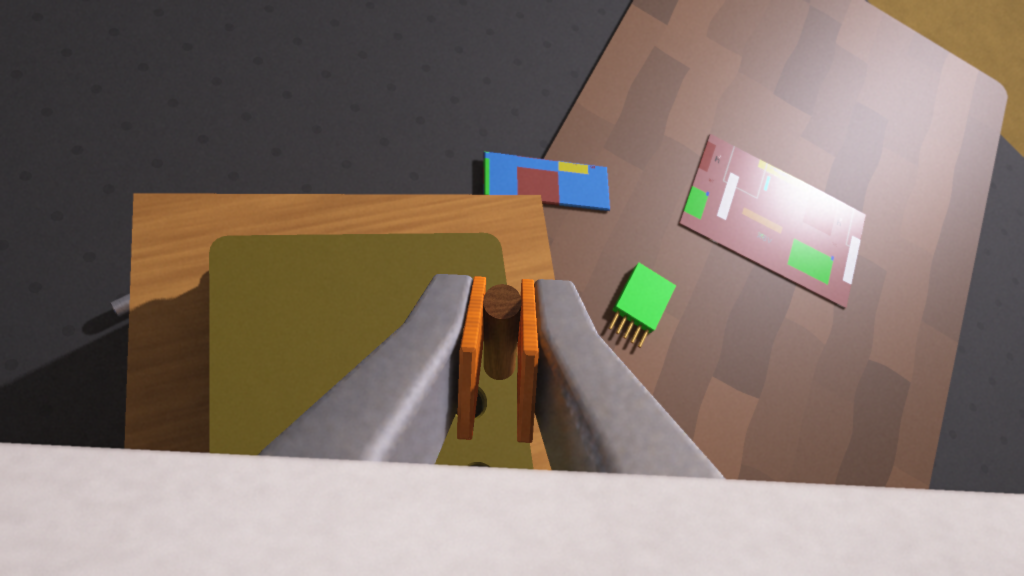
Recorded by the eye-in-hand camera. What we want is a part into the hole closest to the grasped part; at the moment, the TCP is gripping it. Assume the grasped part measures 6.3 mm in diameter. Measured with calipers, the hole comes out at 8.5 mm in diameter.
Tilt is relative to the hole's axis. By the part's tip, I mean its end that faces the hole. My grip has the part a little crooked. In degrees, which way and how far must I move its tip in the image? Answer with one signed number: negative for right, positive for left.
13°
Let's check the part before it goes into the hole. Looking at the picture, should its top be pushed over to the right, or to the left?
Right
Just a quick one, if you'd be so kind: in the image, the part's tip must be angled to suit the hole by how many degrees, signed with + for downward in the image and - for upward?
-4°
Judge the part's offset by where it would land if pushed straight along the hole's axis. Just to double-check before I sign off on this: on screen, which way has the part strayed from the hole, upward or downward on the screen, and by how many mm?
Downward, 2 mm
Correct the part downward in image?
No
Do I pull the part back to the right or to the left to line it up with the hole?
right
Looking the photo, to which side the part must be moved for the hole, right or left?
Right
